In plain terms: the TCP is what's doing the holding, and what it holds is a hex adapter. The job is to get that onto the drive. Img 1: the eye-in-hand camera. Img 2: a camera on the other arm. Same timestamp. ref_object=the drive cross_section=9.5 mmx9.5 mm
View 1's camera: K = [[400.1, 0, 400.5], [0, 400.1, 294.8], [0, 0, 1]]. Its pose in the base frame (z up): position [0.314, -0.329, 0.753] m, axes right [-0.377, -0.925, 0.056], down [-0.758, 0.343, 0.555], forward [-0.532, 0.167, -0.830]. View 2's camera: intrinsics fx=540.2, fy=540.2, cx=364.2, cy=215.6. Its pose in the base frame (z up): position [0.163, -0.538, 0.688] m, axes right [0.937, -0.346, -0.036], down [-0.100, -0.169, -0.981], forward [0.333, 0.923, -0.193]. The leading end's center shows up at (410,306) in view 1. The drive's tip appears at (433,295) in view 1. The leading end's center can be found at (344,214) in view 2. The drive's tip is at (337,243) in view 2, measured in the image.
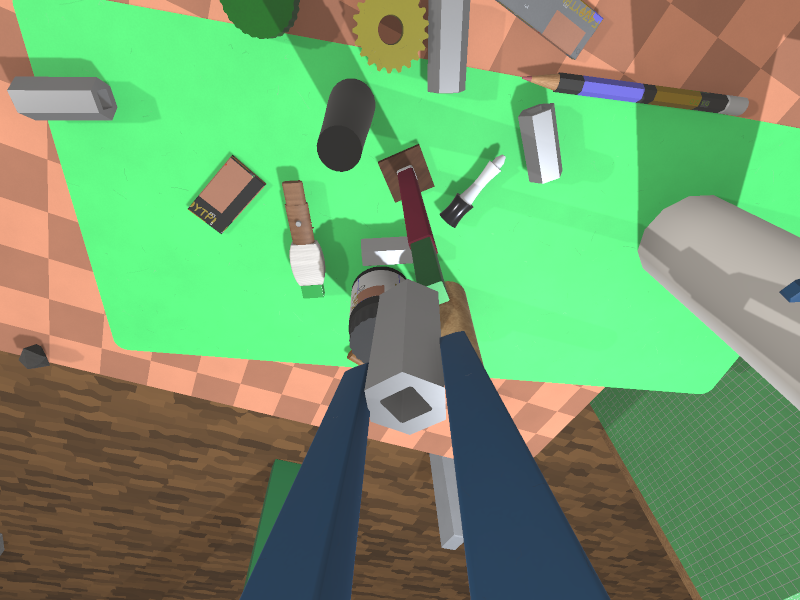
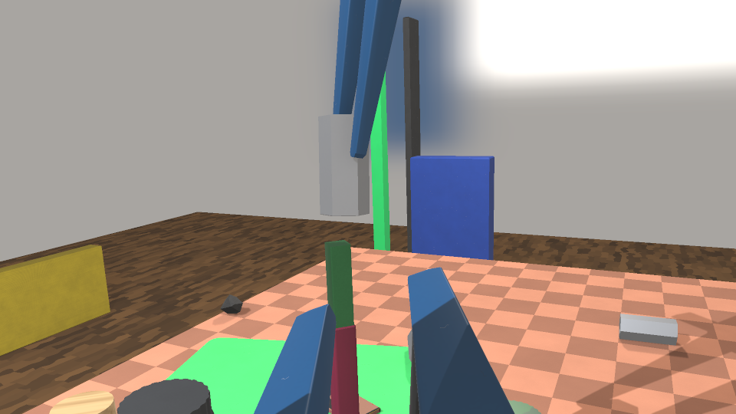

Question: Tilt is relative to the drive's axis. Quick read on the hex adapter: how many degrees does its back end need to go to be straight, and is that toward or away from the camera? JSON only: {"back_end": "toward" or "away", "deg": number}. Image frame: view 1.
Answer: {"back_end": "away", "deg": 2}
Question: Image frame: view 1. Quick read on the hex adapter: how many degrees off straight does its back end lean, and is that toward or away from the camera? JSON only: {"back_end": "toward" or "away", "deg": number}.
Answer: {"back_end": "toward", "deg": 2}
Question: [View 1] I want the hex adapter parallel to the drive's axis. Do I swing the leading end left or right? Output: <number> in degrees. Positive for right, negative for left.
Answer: -5
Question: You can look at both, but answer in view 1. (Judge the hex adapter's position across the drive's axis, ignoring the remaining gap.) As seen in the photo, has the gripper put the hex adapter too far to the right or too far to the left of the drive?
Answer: It has put it too far to the left.
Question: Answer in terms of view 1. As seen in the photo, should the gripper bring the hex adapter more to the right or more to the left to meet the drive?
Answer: It should bring it more to the right.
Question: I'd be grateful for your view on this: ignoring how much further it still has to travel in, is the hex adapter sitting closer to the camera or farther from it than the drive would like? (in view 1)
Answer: closer
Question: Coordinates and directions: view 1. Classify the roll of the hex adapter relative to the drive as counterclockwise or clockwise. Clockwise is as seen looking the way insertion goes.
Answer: counterclockwise
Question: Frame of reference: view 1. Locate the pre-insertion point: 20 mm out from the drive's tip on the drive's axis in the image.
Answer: (441,328)
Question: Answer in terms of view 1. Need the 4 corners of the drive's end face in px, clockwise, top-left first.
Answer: (417,289), (441,280), (449,300), (426,309)
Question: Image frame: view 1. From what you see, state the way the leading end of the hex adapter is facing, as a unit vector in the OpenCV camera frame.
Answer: [0.04, -0.54, 0.84]
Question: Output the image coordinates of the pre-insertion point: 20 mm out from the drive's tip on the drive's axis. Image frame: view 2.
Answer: (335,198)
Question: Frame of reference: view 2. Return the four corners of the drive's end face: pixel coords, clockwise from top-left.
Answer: (324,242), (344,239), (351,244), (330,247)
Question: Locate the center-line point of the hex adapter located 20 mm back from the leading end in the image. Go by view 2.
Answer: (344,170)
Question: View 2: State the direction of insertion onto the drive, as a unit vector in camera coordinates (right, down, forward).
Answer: [0.04, 0.98, 0.19]
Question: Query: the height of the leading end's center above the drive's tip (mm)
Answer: 11.2
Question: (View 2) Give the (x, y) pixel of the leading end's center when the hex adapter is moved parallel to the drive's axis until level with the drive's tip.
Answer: (345,238)
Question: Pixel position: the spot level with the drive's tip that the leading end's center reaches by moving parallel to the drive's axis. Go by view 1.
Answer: (407,289)
